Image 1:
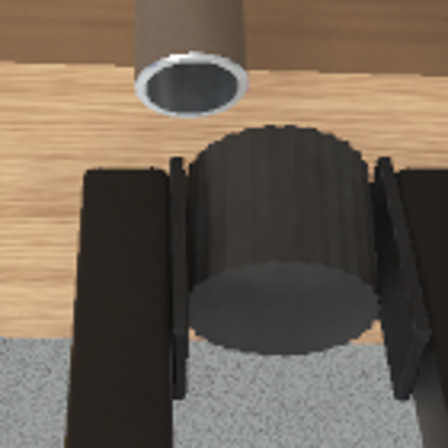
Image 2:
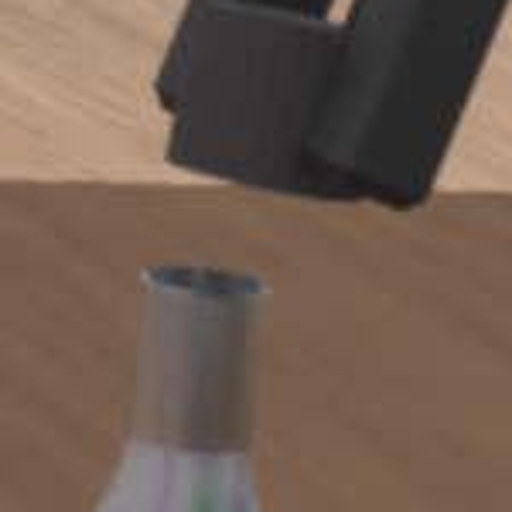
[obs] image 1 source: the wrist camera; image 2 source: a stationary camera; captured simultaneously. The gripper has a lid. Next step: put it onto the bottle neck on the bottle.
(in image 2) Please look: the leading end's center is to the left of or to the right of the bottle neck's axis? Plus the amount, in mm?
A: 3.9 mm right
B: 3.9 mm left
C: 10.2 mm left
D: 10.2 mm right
A

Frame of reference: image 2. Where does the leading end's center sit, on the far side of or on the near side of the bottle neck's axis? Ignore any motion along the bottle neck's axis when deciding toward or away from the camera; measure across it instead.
Near side

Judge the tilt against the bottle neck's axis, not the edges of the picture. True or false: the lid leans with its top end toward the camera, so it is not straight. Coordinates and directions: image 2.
False

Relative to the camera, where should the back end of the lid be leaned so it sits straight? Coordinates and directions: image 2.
Toward the camera

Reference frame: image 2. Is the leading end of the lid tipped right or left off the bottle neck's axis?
Left

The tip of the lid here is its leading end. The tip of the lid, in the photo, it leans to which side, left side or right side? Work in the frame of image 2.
left
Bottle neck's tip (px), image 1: (191, 88)
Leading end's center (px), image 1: (276, 182)
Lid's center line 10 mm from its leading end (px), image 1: (278, 270)
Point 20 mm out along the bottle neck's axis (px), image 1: (198, 269)
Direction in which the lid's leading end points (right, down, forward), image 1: [0.05, -0.85, 0.52]
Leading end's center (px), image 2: (263, 180)
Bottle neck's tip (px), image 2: (207, 280)
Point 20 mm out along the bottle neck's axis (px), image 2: (232, 60)
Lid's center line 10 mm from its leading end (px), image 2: (286, 68)
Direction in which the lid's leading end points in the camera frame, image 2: [-0.21, 0.97, 0.15]
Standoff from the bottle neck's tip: 11.0 mm
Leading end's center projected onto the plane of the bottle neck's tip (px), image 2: (249, 302)
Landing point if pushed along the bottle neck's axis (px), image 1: (269, 87)
